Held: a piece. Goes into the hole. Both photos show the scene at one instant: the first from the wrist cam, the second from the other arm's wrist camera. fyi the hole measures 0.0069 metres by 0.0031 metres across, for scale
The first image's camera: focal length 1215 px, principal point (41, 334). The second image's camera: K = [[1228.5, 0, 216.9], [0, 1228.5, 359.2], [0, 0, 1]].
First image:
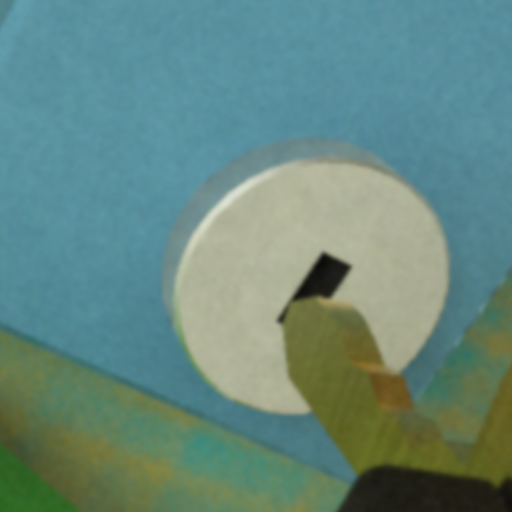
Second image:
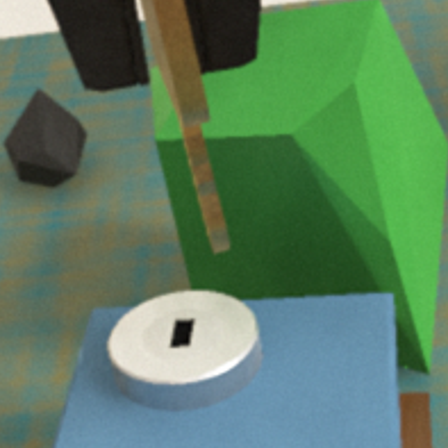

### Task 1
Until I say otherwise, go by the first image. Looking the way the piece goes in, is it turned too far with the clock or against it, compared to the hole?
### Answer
Against it

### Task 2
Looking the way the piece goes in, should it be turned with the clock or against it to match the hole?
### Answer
With it

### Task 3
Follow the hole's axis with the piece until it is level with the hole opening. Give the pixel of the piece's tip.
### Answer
(243, 232)

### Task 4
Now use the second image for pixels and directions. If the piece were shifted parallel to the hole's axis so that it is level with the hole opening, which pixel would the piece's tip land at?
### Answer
(234, 338)

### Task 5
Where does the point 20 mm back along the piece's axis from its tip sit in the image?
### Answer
(188, 119)

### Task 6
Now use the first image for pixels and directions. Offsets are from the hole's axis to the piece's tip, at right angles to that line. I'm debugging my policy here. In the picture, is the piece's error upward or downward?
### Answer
Upward

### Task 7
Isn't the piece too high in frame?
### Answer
Yes

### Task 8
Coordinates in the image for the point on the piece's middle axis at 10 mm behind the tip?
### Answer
(362, 391)

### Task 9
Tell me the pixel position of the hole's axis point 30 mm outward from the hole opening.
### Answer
(468, 498)

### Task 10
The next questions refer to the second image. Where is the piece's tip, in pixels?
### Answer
(220, 247)

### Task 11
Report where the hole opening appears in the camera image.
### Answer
(182, 333)

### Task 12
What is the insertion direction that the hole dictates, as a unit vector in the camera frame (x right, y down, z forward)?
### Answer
[0.13, 0.78, 0.61]

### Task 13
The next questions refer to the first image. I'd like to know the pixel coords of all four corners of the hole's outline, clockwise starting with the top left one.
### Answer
(322, 250), (353, 265), (305, 336), (274, 321)

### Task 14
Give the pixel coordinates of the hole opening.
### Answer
(313, 293)

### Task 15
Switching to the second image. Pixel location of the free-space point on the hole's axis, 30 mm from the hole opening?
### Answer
(149, 155)

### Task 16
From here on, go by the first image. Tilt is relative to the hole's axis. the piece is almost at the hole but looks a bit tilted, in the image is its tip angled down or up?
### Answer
its tip is angled up.

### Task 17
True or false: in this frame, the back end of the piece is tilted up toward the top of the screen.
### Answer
False

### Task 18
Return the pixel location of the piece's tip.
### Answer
(302, 316)
